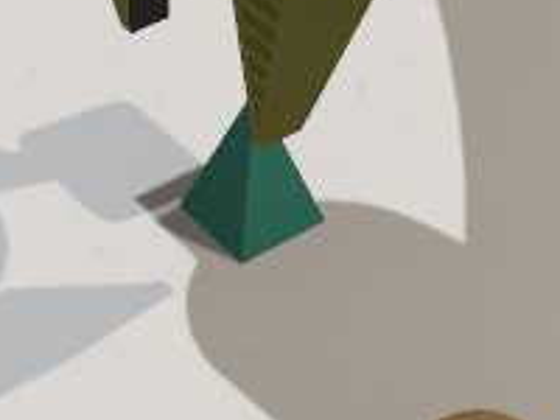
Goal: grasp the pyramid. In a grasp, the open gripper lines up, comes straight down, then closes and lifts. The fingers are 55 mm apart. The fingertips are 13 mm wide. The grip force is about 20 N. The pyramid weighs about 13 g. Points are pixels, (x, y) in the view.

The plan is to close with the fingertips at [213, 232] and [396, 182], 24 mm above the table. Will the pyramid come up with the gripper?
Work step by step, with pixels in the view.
Way in: clear.
Between the pads: nothing. They close 12 mm to the side of it.
Answer: No
